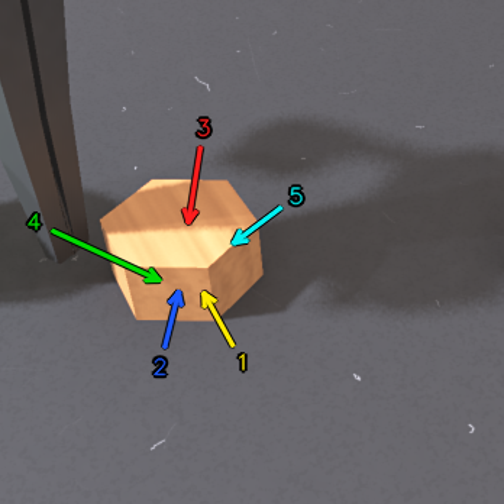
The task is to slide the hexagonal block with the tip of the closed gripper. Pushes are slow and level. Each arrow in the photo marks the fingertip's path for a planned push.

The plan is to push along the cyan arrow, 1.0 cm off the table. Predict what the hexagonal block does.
It slides, and turns clockwise by about 10° (seen from above).
